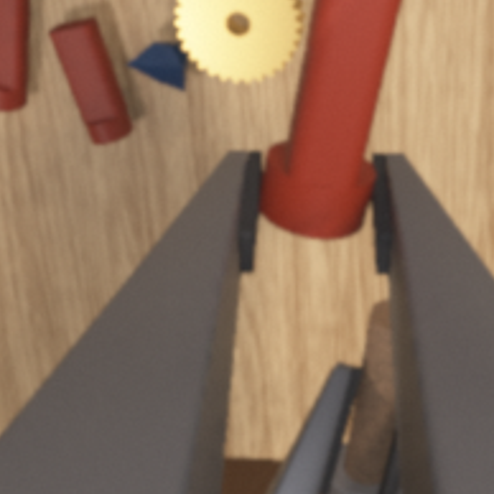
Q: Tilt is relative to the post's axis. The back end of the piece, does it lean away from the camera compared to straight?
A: Yes
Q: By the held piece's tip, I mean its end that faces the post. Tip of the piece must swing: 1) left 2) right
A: 2
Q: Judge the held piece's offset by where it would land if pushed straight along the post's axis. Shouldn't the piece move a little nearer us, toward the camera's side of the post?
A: No
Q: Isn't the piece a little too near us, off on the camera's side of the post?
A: Yes
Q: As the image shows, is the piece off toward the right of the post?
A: No
